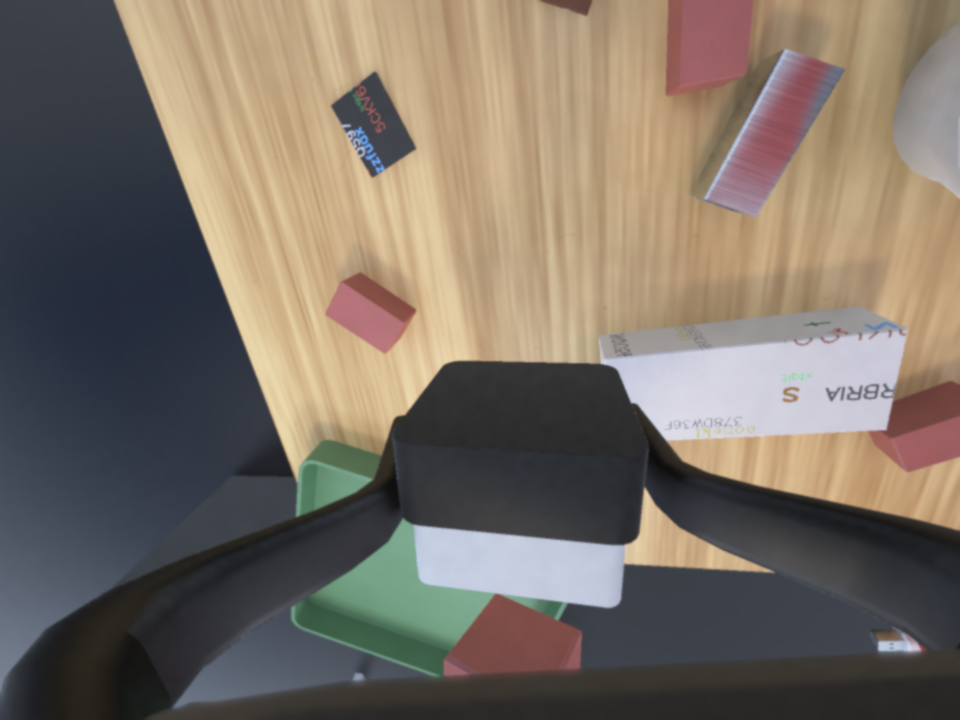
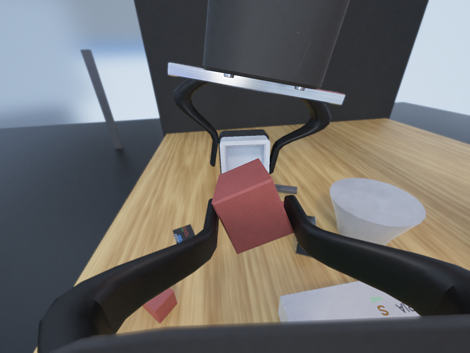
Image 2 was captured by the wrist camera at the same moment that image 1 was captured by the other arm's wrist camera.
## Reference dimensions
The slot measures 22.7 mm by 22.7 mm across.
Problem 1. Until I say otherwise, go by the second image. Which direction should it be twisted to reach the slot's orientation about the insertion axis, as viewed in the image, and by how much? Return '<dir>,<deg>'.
clockwise,21
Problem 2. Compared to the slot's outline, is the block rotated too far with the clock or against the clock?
against
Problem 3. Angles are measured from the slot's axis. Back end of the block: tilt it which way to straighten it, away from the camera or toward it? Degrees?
Away from the camera, 9°
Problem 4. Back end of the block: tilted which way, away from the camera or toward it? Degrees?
Toward the camera, 9°
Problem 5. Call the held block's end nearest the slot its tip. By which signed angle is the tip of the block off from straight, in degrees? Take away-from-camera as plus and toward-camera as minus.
+9°
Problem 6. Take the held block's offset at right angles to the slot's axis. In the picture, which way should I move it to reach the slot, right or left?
right
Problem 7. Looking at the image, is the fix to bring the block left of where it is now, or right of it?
The fix is to bring it right.
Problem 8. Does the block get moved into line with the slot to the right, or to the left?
right
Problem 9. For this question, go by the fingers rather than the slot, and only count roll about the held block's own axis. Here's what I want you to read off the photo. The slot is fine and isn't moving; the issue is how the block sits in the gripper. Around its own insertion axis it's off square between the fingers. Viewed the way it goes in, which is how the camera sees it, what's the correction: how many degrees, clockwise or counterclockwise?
21 degrees clockwise
